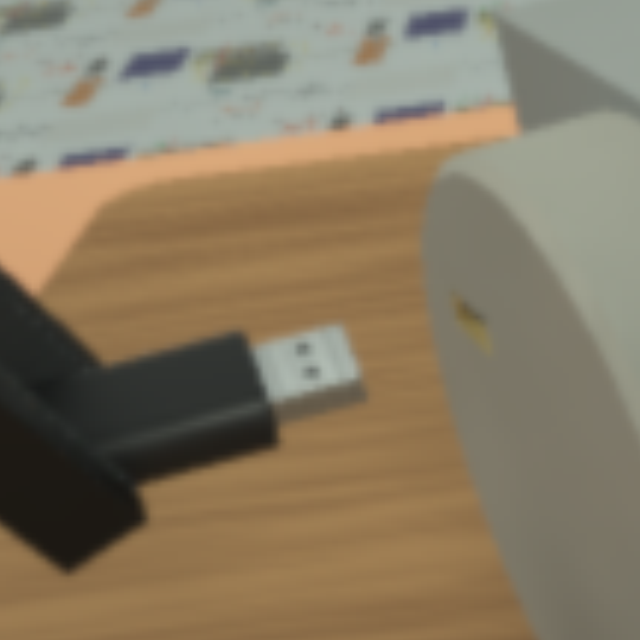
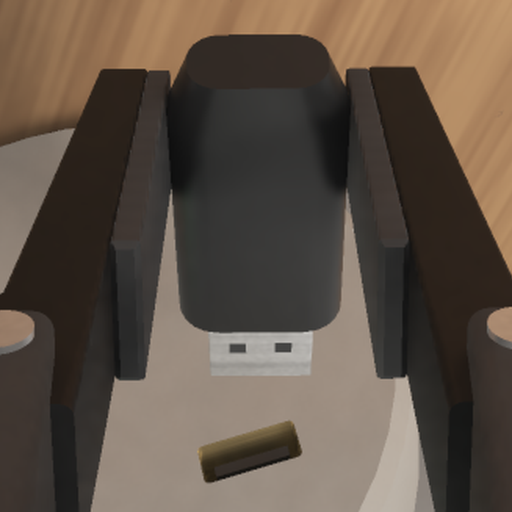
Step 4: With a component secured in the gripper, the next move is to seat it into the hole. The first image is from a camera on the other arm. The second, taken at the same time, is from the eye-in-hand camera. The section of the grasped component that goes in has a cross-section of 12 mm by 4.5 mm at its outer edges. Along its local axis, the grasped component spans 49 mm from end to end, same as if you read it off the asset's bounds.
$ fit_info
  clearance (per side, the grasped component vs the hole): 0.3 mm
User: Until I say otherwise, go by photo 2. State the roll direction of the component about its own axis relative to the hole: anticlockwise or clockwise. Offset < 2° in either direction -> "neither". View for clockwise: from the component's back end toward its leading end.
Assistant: clockwise
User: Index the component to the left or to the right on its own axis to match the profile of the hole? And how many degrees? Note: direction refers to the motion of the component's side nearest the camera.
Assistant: 13° right
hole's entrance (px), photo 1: (471, 322)
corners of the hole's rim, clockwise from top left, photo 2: (196, 447), (292, 419), (303, 455), (205, 484)
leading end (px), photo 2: (260, 360)
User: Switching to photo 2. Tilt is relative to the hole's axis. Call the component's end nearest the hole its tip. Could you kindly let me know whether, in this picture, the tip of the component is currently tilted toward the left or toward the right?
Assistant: The tip is tilted toward the left.
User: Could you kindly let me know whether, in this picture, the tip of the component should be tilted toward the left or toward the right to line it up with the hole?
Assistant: The tip should be tilted toward the right.
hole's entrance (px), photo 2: (249, 451)
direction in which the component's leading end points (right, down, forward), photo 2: [0.01, 0.78, 0.62]
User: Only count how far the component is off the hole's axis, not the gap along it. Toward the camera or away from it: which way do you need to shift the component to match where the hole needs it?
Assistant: Toward
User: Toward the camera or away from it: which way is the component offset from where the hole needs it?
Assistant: Away
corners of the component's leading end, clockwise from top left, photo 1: (340, 322), (361, 375), (368, 402), (347, 349)
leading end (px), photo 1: (354, 361)
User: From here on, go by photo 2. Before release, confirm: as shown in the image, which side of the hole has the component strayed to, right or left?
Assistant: Right
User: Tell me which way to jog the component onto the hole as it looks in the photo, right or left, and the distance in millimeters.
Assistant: Left, 4.0 millimeters
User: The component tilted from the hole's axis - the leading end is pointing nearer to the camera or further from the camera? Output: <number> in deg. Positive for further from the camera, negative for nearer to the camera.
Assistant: 0
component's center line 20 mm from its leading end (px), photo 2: (259, 252)
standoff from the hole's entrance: 15.3 mm
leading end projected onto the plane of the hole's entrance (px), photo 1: (463, 325)
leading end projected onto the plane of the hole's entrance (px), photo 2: (276, 428)
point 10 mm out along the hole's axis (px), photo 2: (238, 408)
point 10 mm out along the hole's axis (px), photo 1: (399, 346)
